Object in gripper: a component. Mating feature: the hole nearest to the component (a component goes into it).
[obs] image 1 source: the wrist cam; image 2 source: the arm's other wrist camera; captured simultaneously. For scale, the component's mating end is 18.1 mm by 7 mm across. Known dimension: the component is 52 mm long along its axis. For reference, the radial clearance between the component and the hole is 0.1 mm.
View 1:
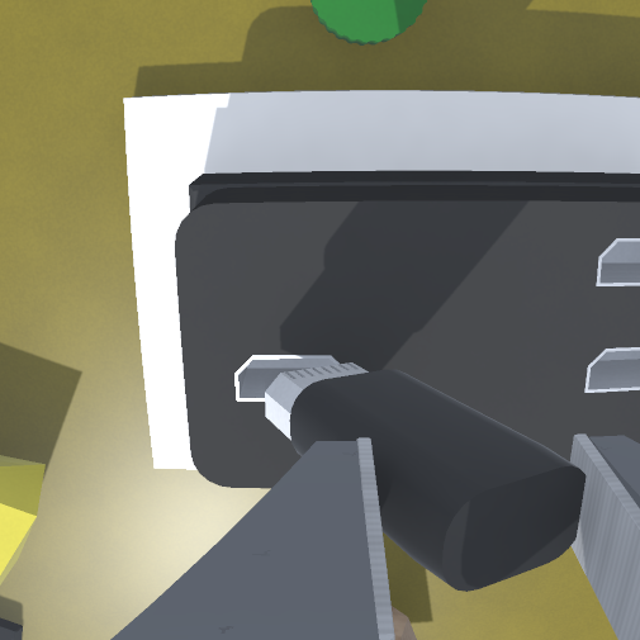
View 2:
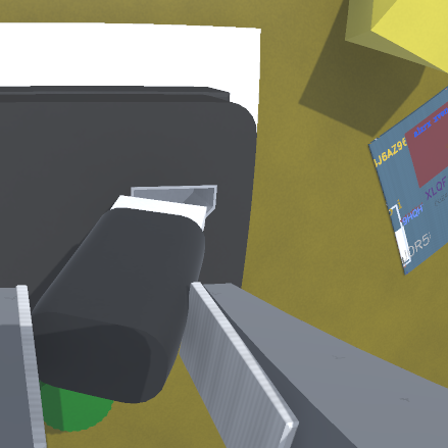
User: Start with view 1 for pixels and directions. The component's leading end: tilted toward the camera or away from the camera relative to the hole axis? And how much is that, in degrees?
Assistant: away, 7°
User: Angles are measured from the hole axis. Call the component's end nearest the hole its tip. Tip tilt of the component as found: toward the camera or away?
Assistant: As found, the tip is tilted 7° away from the camera.
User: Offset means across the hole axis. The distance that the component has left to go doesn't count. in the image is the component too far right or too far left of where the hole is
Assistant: too far right
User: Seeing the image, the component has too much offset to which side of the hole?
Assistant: The right
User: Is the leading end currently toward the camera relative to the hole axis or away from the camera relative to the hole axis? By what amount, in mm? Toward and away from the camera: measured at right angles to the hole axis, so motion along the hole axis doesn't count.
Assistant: toward, 1 mm
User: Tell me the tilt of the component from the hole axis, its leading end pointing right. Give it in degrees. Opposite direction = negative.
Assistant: -25
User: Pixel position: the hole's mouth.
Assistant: [291, 378]
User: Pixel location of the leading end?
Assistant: [316, 387]
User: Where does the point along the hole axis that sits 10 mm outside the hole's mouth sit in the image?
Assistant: [289, 403]
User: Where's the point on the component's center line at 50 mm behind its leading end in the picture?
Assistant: [509, 520]
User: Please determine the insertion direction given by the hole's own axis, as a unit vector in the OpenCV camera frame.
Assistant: [0.03, -0.26, 0.96]
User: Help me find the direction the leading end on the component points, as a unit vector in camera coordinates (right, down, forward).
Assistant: [-0.40, -0.15, 0.90]
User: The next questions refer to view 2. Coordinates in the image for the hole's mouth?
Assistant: [173, 205]
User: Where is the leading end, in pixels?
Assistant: [161, 216]
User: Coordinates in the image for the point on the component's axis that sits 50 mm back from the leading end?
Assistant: [96, 350]
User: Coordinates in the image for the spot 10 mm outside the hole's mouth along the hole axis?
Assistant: [188, 219]
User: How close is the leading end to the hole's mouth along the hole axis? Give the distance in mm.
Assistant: 5 mm
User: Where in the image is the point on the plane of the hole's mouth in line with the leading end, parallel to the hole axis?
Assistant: [154, 209]
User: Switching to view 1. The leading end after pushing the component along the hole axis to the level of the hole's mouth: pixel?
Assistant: [316, 374]
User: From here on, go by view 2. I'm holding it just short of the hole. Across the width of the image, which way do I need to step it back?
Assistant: To the right.
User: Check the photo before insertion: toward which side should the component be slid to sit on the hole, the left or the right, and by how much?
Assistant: The right, 4 mm
